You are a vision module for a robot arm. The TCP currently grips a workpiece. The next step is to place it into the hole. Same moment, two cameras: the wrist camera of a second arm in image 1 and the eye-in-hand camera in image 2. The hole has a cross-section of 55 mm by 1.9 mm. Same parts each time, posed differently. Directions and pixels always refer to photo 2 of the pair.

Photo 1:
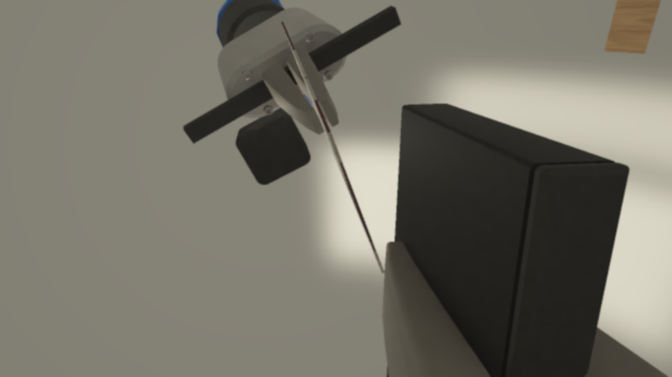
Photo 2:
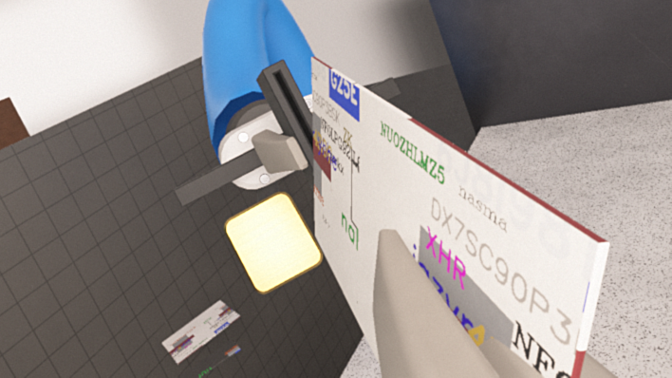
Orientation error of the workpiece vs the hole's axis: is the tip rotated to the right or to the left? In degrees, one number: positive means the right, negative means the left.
-6
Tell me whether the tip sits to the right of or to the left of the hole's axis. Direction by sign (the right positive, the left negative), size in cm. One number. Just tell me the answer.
-0.45
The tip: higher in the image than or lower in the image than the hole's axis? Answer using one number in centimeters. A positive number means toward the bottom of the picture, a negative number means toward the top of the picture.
0.02
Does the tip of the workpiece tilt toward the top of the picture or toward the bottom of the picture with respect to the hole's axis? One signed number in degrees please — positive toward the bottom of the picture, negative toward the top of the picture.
-18
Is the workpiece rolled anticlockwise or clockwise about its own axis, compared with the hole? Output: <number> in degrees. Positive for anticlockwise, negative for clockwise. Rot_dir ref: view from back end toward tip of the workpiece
-22

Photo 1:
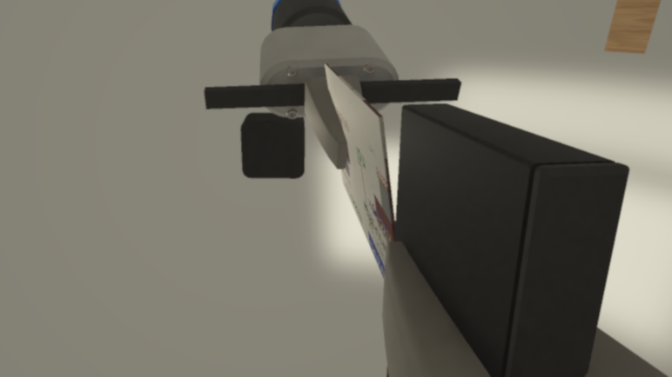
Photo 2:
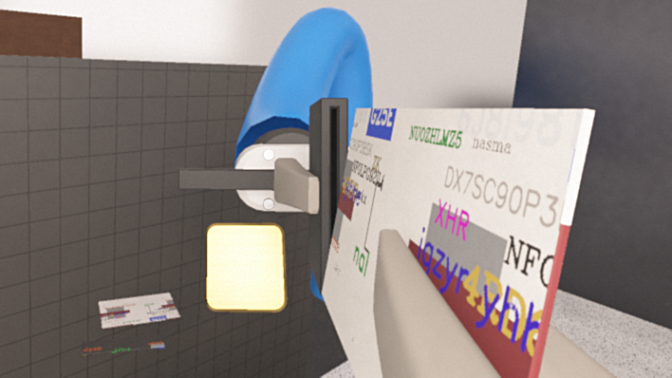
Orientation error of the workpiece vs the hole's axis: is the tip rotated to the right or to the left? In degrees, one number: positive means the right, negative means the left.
-2
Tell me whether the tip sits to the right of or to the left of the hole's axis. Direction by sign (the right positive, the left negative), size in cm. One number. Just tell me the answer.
0.00
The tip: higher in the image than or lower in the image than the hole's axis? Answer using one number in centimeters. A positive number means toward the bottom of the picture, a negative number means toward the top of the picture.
0.00
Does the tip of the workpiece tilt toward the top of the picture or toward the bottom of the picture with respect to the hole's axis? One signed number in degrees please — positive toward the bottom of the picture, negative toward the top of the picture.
-4
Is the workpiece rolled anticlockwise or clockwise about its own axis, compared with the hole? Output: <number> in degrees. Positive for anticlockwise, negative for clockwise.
-10

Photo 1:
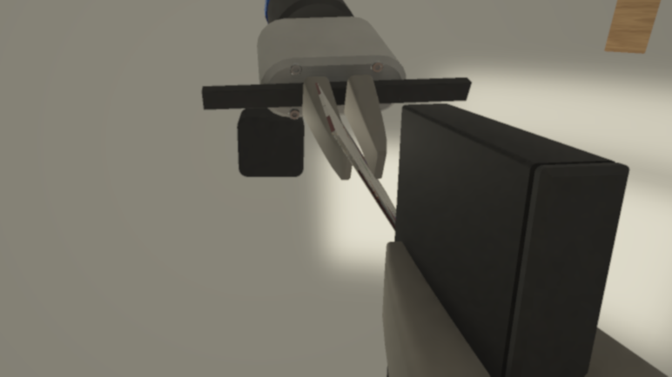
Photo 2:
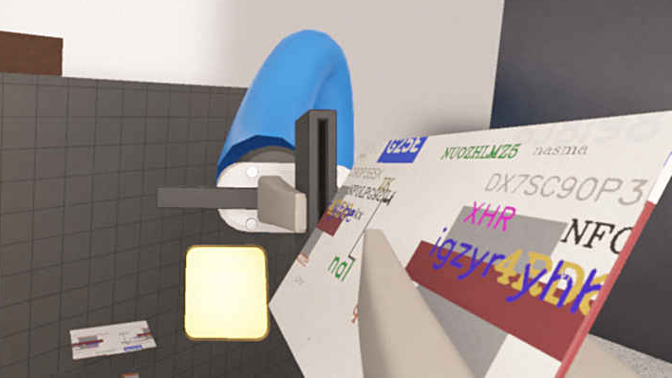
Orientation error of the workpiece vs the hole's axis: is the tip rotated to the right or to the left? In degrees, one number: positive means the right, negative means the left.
-7
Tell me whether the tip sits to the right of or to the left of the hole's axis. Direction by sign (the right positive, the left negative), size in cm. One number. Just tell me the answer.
-0.13
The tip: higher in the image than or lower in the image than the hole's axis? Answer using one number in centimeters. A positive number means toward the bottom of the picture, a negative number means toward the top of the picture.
0.21
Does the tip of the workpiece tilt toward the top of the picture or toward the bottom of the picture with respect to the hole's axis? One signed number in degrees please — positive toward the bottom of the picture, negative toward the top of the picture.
0
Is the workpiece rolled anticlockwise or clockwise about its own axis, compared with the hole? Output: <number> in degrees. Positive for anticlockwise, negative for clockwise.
-32

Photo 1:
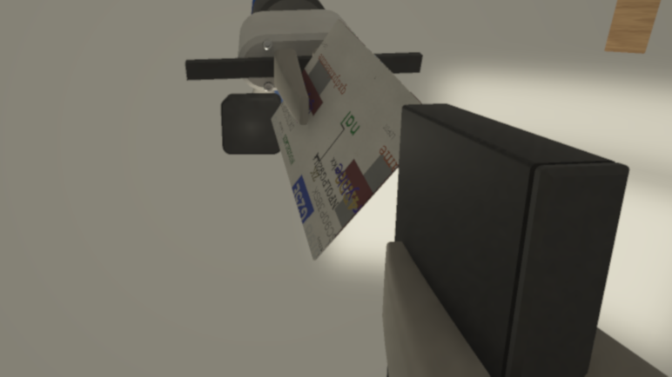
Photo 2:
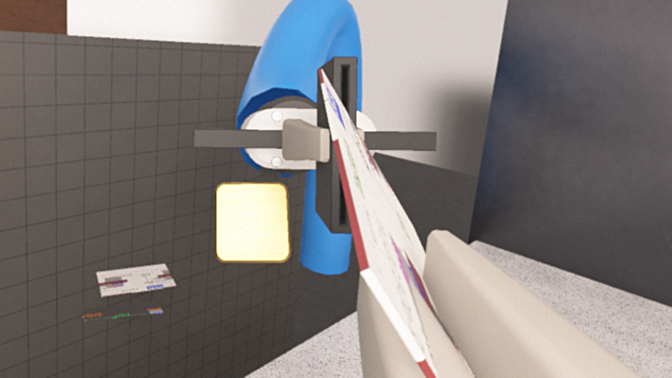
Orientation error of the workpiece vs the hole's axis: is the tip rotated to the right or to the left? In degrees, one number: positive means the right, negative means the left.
6
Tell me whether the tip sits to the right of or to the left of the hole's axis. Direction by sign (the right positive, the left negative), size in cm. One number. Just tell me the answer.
0.00
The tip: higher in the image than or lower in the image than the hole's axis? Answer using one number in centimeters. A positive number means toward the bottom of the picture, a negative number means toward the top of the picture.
-0.01
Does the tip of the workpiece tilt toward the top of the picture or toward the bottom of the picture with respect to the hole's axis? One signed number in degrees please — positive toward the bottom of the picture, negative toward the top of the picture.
-18
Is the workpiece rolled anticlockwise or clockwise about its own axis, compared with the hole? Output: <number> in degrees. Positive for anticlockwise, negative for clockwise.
31
